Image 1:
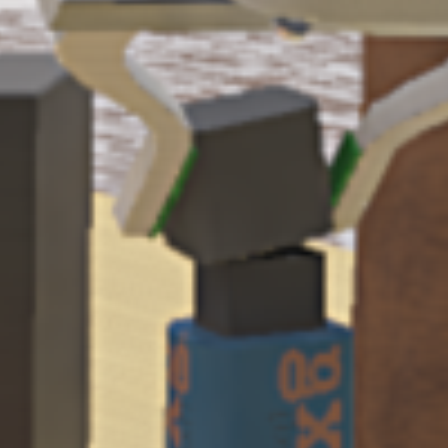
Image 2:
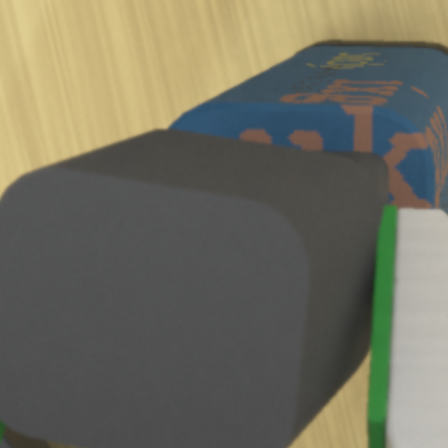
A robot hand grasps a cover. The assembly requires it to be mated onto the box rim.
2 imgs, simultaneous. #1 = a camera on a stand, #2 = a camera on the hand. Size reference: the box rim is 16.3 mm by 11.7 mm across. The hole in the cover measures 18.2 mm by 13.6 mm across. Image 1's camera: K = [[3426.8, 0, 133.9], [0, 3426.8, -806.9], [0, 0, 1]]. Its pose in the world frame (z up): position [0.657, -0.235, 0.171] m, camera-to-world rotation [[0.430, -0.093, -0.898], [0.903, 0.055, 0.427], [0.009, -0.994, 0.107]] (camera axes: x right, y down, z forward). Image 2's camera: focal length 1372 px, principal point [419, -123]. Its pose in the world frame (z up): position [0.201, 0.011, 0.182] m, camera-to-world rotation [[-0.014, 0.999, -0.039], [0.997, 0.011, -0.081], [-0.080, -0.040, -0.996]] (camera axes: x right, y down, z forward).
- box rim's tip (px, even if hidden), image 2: [268, 247]
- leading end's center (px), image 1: [249, 237]
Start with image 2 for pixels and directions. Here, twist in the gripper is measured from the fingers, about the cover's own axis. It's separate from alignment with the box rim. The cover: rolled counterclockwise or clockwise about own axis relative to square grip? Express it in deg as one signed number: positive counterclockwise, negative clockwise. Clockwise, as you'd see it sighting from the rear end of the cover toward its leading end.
-5
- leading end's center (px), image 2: [241, 254]
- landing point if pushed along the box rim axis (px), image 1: [249, 251]
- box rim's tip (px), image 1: [260, 250]
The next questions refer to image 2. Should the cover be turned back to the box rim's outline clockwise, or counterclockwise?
counterclockwise
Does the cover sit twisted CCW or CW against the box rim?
It sits twisted 5° CW.
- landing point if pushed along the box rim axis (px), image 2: [246, 248]
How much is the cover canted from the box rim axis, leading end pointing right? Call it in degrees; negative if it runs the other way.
9
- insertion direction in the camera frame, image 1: [-0.01, 0.99, -0.11]
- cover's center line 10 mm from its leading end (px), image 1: [239, 165]
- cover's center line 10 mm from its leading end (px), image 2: [188, 288]
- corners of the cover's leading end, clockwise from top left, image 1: [154, 241], [297, 208], [345, 233], [198, 268]
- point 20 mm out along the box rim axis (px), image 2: [207, 320]
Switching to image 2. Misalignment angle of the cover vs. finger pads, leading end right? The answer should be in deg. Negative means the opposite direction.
12
